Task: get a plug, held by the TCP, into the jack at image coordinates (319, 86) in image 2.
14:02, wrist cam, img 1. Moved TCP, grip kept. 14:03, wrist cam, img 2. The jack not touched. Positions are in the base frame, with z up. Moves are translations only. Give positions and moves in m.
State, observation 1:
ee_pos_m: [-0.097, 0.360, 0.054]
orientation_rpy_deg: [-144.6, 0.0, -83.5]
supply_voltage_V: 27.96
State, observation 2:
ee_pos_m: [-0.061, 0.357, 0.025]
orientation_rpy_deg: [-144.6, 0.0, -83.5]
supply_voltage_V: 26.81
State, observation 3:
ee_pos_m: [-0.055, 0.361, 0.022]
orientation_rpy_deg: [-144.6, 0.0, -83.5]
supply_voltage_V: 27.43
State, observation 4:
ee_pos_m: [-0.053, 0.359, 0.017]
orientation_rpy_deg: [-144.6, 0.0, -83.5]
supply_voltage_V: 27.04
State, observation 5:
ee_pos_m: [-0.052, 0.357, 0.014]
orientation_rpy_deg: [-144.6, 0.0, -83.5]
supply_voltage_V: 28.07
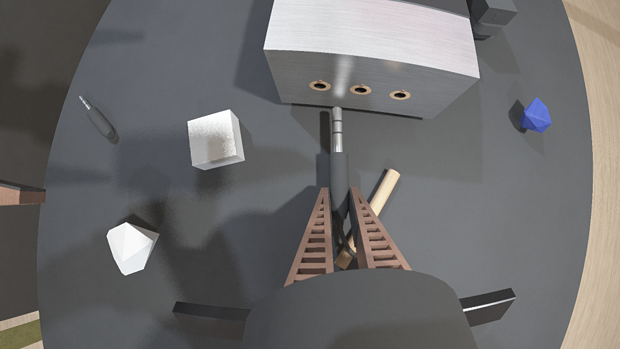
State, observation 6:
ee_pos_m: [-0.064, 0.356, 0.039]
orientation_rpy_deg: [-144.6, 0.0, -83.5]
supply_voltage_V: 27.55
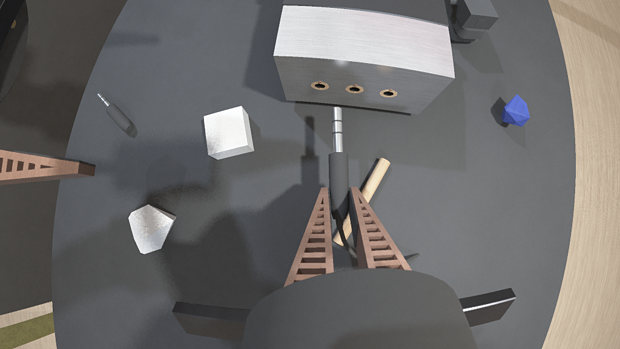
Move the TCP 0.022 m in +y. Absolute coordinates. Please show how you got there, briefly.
Now at [-0.064, 0.356, 0.039]
Move by [0.000, 0.022, 0.000]
x: -0.064 + 0.000 = -0.064
y: 0.356 + 0.022 = 0.378
z: 0.039 + 0.000 = 0.039
So: [-0.064, 0.378, 0.039]
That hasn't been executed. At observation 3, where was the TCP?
[-0.055, 0.361, 0.022]
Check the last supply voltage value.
27.55 V
